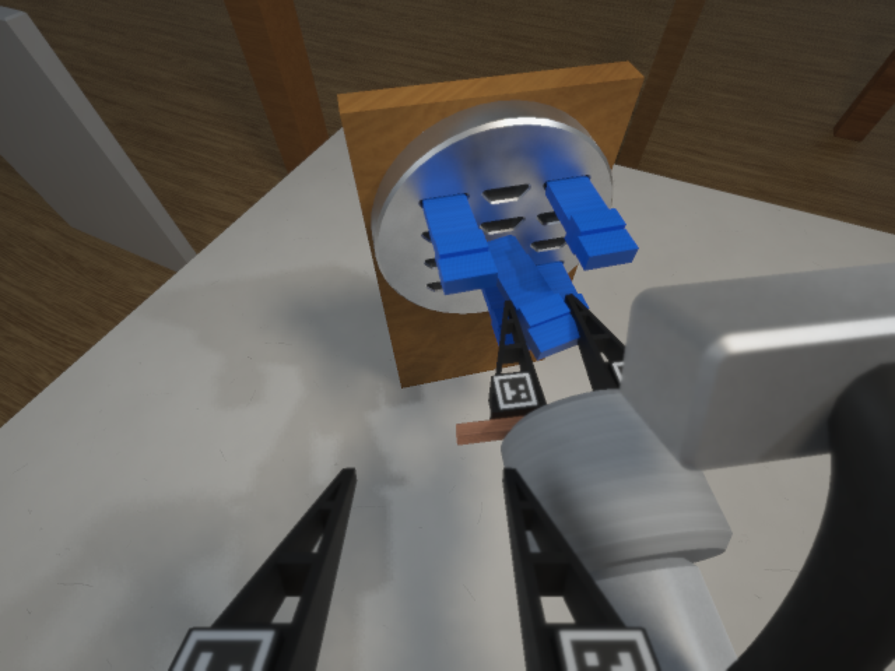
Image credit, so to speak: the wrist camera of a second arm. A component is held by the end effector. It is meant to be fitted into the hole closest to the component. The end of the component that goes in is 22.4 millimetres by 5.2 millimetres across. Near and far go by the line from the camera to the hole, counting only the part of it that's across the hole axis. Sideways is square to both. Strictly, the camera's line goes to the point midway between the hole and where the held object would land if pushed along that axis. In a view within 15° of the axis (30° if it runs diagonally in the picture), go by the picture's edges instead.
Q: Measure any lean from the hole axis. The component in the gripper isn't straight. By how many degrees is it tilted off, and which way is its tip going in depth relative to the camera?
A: 9°, tip toward the camera
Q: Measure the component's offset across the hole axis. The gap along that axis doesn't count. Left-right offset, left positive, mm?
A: 7.1 mm
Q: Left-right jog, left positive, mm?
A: -7.1 mm
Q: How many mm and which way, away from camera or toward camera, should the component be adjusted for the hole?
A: 2.3 mm toward the camera.
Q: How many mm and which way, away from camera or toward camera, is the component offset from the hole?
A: 2.3 mm away from the camera.
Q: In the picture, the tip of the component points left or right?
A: left
